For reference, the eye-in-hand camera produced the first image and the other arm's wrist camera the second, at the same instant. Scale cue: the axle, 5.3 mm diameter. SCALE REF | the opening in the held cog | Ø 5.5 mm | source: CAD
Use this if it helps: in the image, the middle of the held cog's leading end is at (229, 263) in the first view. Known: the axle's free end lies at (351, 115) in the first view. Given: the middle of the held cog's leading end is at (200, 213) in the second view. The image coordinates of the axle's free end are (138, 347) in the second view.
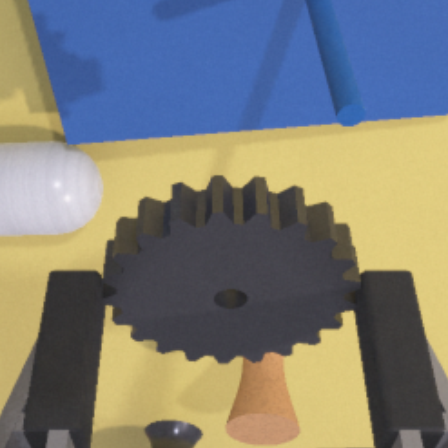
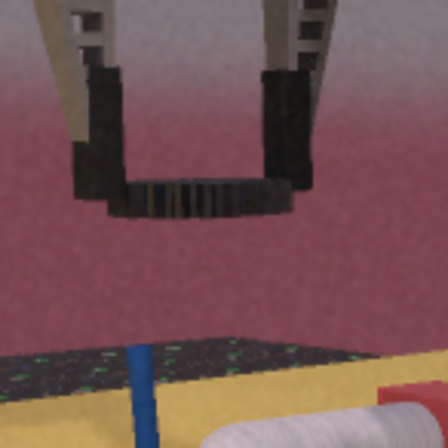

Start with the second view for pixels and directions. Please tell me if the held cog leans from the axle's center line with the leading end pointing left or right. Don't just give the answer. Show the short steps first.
Leading end at (200, 213)
10 mm back along its center line: (199, 169)
If it were straight, that would be at (196, 169)
The difference has a component of 2.4 px right
At about 4.44 px/mm, that's 2.4 / 4.44 = 0.5 mm
Its rear end leans asin(0.5 / 10) = 3° that way, so its leading end points left
Final answer: Left
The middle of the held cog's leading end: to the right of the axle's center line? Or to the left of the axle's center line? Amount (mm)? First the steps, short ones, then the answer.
Leading end at (200, 213), axle at (138, 347)
Gap along the axis ≈ 25.9 mm
Pushed straight on, it lands at (209, 325)
Its miss has a component of 72.8 px right
Scale that way ≈ 4.52 px/mm
Offset = 72.8 / 4.52 = 16.1 mm
Final answer: 16.1 mm right
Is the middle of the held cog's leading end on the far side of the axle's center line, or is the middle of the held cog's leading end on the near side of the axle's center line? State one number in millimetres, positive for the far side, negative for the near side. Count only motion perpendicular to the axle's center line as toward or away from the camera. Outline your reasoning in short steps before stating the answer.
The second view: leading end at (200, 213), axle at (138, 347)
The first view: leading end at (229, 263), axle at (351, 115)
Let g be the gap along the axis, d the offset away from the second view's camera, and s the offset to the right in the second view
s ≈ 16.1 mm
In the second view it looks 29.0 mm out along the axis: 0.98 g + 0.18 d = 29.0
In the first view it looks -25.8 mm across the axis (right is positive): -0.78 d - 0.62 s = -25.8
Solving: g = 25.9 mm, d = 20.3 mm
Final answer: 20.3
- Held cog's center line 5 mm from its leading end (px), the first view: (230, 287)
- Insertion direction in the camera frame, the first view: [-0.06, -0.79, 0.61]
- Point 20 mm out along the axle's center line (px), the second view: (130, 255)
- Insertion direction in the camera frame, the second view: [0.06, 0.98, 0.18]
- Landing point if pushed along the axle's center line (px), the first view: (218, 158)
